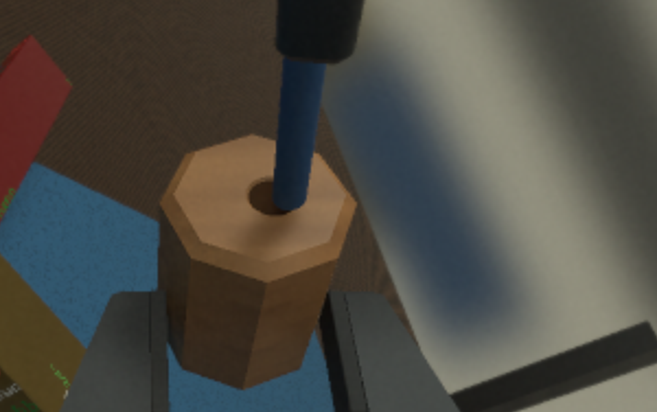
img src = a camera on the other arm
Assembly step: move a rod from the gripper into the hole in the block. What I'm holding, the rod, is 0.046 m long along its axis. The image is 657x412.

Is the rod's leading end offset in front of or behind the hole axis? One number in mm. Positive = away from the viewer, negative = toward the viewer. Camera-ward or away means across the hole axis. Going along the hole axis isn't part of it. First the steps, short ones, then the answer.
Tip at (289, 196), hole at (272, 195)
Gap along the axis ≈ 1.5 mm
Pushed straight in, it lands at (287, 205)
Its miss has a component of 6.4 px toward the viewer
Scale that way ≈ 6.14 px/mm
Offset = 6.4 / 6.14 = 1.0 mm
Answer: -1.0

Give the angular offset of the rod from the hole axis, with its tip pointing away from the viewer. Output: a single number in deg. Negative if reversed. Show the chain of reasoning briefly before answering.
Tip at (289, 196)
10 mm back along its center line: (295, 138)
If it were straight, that would be at (304, 129)
The difference has a component of 9.6 px toward the viewer
At about 6.48 px/mm, that's 9.6 / 6.48 = 1.5 mm
Its tail end leans asin(1.5 / 10) = 9° that way, so its tip points away from the viewer
Answer: +9
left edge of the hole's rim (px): (249, 191)
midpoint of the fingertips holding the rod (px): (322, 3)
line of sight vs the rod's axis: 37°
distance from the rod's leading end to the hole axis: 2.2 mm
